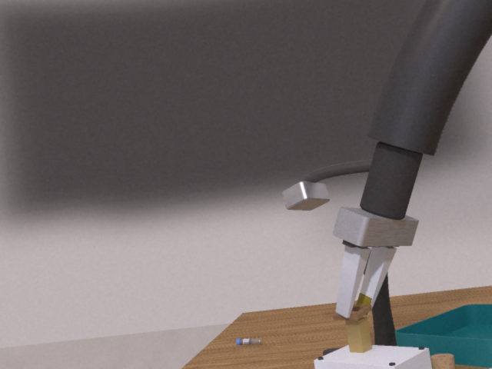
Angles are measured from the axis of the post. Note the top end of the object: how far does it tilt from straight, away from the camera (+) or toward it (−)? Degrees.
-8°

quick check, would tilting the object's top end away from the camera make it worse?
no

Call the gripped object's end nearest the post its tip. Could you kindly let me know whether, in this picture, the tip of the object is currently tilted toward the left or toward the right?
The tip is tilted toward the right.

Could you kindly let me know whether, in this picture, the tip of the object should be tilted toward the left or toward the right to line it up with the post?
The tip should be tilted toward the left.

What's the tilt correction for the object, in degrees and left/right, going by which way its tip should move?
6° left

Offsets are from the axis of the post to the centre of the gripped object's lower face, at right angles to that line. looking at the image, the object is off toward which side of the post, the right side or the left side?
the left side
